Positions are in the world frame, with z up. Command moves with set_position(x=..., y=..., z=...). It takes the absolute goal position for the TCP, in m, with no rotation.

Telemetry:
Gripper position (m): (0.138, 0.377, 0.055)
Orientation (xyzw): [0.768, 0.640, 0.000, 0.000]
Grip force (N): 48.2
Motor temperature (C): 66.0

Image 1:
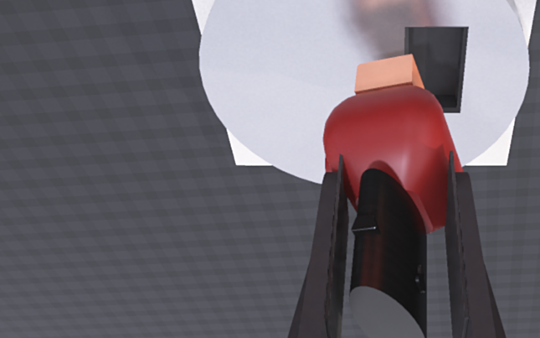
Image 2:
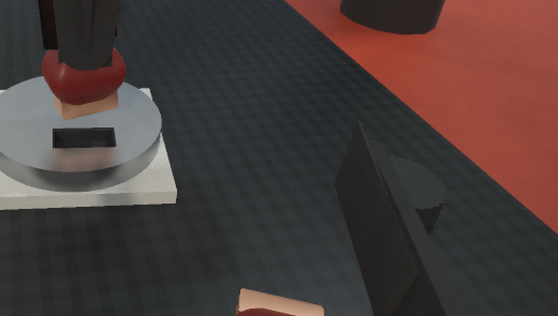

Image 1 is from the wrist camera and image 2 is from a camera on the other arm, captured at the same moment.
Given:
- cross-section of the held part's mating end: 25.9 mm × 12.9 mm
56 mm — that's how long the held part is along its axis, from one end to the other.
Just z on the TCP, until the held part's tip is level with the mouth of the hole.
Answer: set_position(x=0.138, y=0.377, z=0.045)
